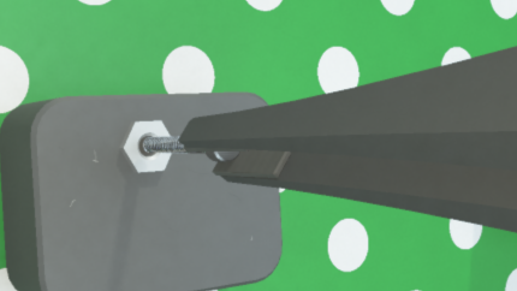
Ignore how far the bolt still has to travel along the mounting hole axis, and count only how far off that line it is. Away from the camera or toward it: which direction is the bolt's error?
Toward the camera.

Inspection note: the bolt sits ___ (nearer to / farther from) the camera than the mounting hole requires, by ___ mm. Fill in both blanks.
Nearer to, 1.5 mm

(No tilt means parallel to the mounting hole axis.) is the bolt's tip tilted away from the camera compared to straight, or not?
no

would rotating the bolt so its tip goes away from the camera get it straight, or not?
yes

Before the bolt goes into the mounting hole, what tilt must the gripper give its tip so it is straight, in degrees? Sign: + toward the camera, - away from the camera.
-2.7°
